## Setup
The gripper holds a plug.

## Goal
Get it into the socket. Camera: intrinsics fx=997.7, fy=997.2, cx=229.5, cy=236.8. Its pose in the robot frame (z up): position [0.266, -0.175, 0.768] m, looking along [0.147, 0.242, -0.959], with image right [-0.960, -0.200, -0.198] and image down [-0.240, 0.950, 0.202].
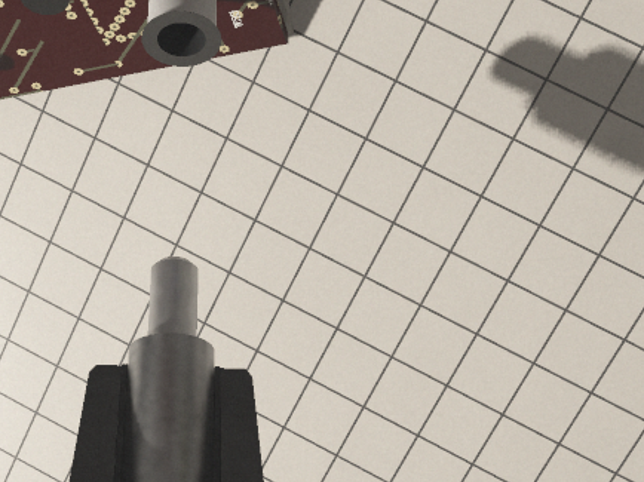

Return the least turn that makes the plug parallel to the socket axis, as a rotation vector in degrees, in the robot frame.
[1, 0, 1]
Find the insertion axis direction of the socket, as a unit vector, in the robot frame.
[0.29, -0.68, -0.67]
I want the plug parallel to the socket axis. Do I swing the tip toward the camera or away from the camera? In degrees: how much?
1.4° away
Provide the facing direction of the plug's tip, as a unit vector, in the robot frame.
[0.28, -0.70, -0.66]
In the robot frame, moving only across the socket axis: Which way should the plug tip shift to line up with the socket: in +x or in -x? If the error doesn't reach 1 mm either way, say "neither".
neither
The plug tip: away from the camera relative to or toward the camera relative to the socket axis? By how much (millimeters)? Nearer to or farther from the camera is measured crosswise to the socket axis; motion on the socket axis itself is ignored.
6 mm away
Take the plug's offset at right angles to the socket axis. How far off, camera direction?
6 mm too far from the camera.
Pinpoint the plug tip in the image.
x=174, y=264
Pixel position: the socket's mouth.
x=181, y=39
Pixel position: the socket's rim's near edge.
x=182, y=22
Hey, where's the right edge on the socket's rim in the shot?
x=206, y=40
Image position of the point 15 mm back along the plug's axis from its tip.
x=170, y=384
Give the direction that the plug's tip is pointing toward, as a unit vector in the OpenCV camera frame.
[0.00, -0.86, 0.50]
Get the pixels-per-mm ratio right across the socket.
7.8
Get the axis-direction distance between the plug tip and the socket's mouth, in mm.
30
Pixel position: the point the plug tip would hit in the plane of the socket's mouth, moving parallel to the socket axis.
x=180, y=68
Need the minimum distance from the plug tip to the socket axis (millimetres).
6
